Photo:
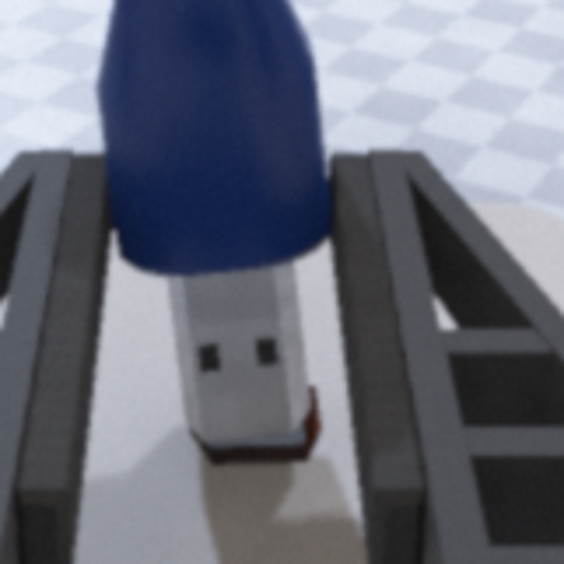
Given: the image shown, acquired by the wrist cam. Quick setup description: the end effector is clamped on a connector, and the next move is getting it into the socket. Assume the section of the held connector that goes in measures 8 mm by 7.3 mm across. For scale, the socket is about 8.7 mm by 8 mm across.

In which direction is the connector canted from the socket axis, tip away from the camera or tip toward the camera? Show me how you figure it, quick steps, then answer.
If it were straight, the connector would be seen about 53° from end-on
It's seen about 63° from end-on
Its tail end leans 63 - 53 = 10° away from the camera, so its tip points toward the camera
Answer: Toward
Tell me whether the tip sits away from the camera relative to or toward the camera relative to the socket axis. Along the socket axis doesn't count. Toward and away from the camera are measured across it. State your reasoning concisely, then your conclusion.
Tip at [248, 412], socket at [255, 424]
Gap along the axis ≈ 2.6 mm
Pushed straight in, it lands at [247, 445]
Its miss has a component of 21.7 px toward the camera
Scale that way ≈ 9.86 px/mm
Offset = 21.7 / 9.86 = 2.2 mm
Answer: Toward
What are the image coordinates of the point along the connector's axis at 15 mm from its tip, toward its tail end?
[220, 189]
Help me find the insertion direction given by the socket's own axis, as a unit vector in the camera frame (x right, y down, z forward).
[0.00, 0.94, 0.34]
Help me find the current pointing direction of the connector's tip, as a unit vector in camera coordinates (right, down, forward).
[0.12, 0.98, 0.18]
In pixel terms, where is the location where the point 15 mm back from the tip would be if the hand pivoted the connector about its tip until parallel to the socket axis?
[249, 205]
